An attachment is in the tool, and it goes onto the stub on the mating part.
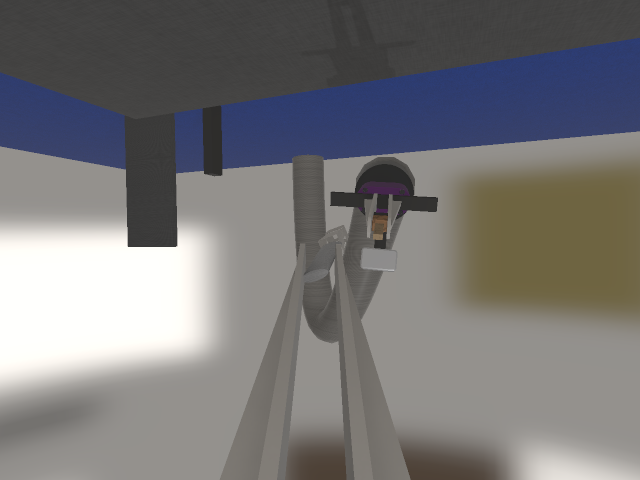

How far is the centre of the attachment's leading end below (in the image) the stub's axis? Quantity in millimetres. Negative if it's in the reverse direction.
-7
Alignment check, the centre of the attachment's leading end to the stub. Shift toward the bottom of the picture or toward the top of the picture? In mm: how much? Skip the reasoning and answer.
7 mm down
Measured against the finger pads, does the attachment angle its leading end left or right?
Right
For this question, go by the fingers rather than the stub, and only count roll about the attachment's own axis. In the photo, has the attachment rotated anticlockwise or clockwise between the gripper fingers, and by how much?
It has rotated 24° anticlockwise between the fingers.
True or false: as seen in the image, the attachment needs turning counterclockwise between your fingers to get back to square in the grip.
False
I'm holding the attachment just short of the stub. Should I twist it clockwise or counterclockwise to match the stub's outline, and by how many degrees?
Clockwise, 25 degrees.
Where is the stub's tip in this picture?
[377, 237]
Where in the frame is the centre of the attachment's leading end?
[338, 233]
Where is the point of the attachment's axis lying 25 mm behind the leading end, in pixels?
[331, 246]
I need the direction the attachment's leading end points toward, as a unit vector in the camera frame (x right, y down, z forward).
[0.18, -0.25, 0.95]
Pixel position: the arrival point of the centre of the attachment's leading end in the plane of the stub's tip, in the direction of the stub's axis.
[343, 223]
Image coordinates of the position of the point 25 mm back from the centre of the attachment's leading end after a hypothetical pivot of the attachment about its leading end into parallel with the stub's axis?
[331, 246]
